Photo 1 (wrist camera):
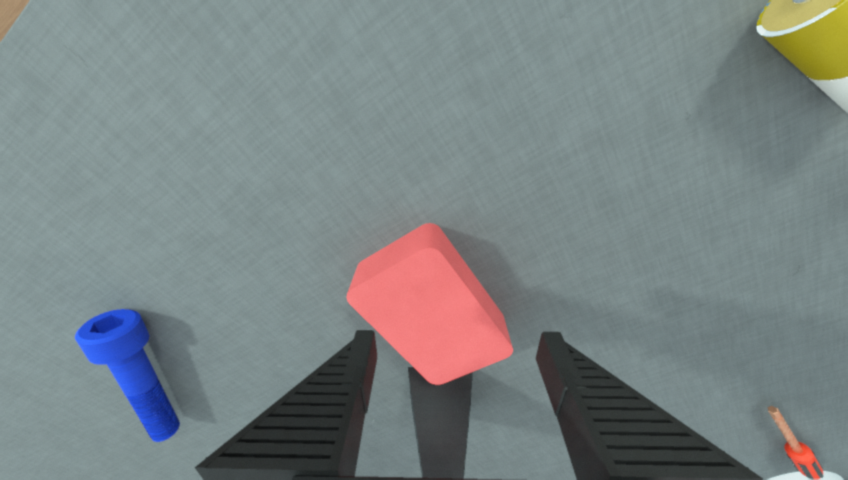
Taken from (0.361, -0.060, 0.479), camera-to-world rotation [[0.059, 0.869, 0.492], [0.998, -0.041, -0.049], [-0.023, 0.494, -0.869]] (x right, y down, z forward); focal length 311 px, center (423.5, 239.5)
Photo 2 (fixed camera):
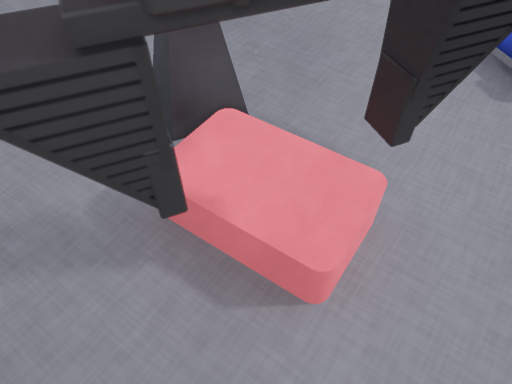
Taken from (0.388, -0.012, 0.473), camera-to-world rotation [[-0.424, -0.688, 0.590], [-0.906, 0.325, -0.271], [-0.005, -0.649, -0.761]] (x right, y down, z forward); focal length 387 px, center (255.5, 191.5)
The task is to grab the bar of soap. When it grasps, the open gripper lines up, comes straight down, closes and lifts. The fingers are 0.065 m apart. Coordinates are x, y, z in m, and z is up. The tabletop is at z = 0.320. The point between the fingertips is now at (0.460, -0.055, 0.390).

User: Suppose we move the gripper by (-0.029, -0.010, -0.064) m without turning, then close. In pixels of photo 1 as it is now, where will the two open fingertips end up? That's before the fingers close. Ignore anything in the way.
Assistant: (369, 214) and (489, 214)

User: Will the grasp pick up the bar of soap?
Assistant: No

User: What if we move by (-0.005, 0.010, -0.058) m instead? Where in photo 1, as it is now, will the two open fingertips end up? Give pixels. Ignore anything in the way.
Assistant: (408, 255) and (525, 256)

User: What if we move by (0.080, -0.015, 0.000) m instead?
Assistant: (368, 449) and (490, 452)
